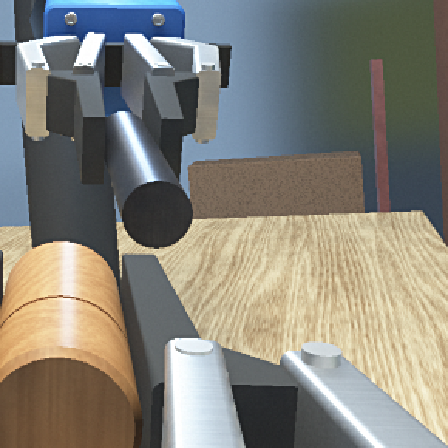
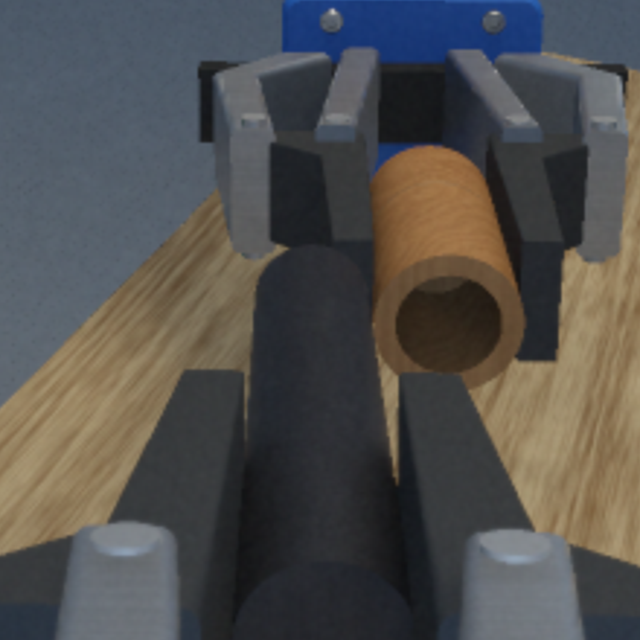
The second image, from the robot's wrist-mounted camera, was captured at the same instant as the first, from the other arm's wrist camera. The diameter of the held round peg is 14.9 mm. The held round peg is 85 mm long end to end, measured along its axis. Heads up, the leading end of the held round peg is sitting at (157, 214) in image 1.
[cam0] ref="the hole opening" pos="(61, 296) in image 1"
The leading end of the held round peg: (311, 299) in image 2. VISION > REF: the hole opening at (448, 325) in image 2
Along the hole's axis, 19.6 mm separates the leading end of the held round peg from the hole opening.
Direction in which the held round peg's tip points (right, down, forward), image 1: [-0.04, 0.25, -0.97]
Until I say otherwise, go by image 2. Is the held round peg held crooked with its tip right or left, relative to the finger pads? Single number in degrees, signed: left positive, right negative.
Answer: 1
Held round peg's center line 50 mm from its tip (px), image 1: (134, 161)
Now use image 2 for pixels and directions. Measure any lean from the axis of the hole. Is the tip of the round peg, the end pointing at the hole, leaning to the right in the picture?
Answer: No
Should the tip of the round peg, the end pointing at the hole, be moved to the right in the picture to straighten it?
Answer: Yes
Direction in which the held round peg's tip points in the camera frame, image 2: [0.02, -0.28, 0.96]
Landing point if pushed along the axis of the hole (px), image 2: (312, 246)
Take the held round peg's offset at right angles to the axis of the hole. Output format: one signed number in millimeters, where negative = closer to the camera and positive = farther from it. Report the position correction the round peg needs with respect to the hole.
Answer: 14
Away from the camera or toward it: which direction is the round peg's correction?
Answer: Away from the camera.
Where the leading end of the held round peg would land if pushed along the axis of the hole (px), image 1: (168, 238)
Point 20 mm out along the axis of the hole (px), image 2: (459, 385)
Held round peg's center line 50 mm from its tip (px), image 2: (317, 460)
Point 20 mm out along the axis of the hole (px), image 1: (62, 266)
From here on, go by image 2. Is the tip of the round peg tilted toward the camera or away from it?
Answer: away
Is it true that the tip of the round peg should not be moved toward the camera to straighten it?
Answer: No
